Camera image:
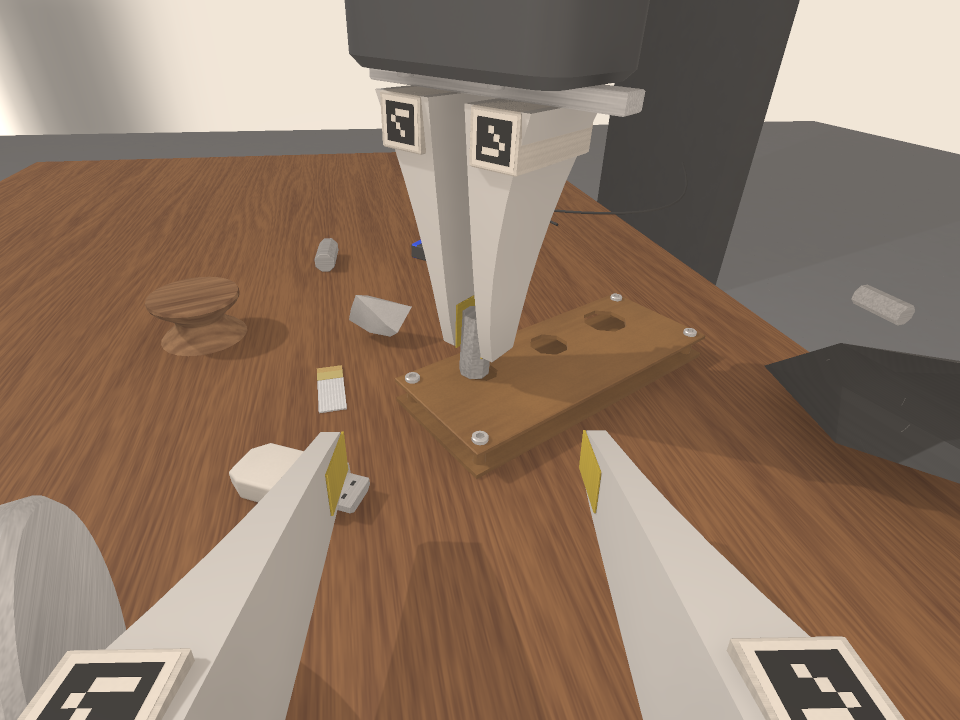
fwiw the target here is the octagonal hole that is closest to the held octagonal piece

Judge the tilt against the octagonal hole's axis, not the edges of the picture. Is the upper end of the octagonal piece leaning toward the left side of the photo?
No

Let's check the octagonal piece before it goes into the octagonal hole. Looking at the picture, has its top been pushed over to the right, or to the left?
Right

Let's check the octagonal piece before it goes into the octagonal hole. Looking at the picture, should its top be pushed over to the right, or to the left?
Left

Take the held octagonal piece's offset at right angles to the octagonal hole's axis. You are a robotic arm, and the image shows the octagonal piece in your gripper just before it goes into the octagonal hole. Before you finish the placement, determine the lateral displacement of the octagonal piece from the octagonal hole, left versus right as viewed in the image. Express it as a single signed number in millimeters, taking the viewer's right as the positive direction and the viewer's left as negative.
-3.9 mm

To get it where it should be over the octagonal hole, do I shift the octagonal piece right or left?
right

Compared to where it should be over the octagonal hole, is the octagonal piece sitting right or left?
left
